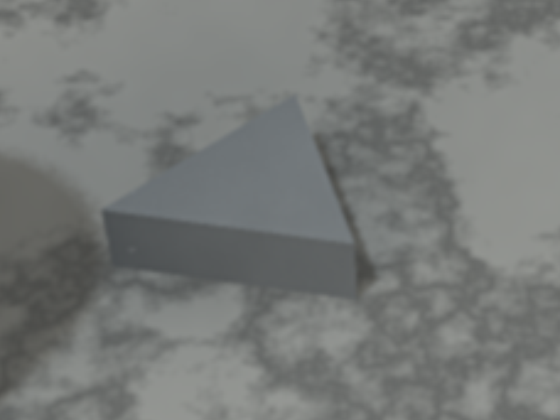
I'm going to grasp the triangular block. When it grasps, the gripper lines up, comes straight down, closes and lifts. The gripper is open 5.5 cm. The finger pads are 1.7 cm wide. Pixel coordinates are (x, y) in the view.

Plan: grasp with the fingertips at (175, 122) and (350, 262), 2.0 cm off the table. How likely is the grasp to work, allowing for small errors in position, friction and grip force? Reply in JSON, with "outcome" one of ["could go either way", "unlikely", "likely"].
{"outcome": "unlikely"}
